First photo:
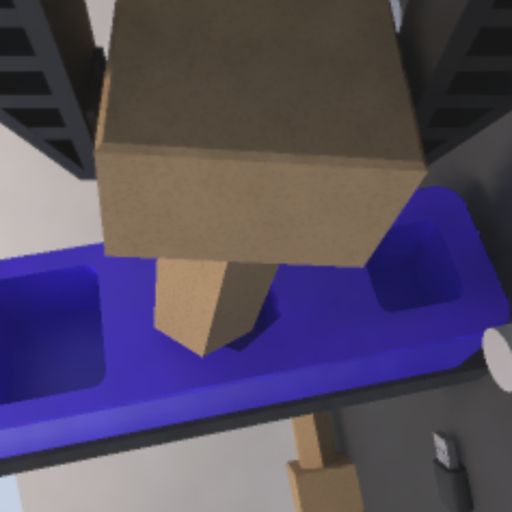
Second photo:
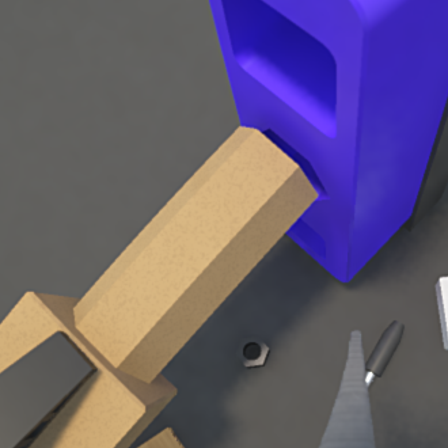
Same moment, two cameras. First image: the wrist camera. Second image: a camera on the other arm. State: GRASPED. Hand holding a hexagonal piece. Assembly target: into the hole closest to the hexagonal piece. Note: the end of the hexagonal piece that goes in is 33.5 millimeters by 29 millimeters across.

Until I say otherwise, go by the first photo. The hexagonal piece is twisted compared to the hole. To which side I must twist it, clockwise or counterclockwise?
Counterclockwise

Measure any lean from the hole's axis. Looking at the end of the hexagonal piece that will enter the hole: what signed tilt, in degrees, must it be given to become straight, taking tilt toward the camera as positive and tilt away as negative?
-2°

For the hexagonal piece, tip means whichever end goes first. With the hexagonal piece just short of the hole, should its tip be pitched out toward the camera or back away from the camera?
Back away from the camera

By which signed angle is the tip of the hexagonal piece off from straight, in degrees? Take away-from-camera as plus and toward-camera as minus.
-2°

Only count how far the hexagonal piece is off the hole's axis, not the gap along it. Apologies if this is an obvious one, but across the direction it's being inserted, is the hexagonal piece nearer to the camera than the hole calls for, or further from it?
nearer

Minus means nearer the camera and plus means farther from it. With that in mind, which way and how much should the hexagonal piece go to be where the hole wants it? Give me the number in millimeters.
+2.5 mm

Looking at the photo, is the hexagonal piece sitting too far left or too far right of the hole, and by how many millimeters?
Too far left, 8.0 mm

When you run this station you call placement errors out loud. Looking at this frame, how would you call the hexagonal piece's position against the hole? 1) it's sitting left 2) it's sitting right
1

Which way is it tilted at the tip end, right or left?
left
